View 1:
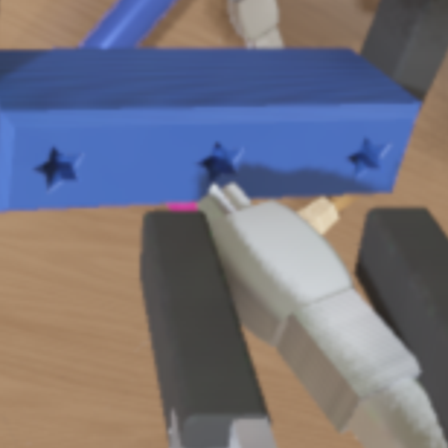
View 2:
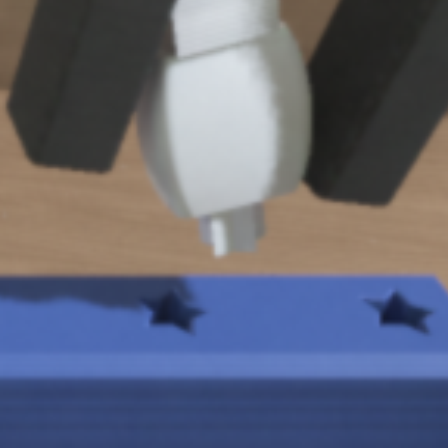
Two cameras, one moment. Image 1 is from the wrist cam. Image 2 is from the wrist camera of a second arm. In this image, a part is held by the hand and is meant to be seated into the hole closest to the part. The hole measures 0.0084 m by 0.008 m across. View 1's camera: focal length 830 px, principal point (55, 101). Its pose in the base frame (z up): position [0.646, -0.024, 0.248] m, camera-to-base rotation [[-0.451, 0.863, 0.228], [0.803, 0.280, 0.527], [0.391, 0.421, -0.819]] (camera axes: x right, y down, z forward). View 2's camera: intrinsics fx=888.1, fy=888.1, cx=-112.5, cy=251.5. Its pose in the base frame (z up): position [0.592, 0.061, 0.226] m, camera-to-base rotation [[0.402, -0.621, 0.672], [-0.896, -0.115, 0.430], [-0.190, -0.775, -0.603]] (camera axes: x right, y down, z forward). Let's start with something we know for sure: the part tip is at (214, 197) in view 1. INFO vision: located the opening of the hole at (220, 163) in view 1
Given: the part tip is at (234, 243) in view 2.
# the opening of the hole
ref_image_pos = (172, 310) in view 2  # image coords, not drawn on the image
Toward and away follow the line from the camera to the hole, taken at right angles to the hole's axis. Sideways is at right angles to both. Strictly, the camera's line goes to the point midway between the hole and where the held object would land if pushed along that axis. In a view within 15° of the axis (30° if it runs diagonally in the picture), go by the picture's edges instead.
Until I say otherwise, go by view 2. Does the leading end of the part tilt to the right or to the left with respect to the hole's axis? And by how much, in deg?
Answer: 18 degrees right
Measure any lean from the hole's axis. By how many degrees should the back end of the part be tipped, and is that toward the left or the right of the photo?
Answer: 18°, toward the right.
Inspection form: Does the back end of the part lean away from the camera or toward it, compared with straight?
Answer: The back end leans 4° away from the camera.
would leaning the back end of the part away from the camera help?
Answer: no
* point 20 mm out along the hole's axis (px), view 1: (271, 233)
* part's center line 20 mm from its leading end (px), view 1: (293, 294)
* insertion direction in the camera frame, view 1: [-0.21, -0.46, 0.86]
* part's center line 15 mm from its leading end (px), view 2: (221, 122)
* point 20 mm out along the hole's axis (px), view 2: (206, 170)
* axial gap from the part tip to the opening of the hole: 10.3 mm
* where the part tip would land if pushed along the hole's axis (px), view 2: (214, 311)
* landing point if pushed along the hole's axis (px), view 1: (191, 163)
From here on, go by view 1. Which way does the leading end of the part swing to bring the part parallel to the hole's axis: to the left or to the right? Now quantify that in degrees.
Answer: 4 degrees right
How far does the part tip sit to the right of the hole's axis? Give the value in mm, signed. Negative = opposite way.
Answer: -3.9
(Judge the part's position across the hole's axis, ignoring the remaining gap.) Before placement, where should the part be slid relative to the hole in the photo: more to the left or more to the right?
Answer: It should be slid more to the right.
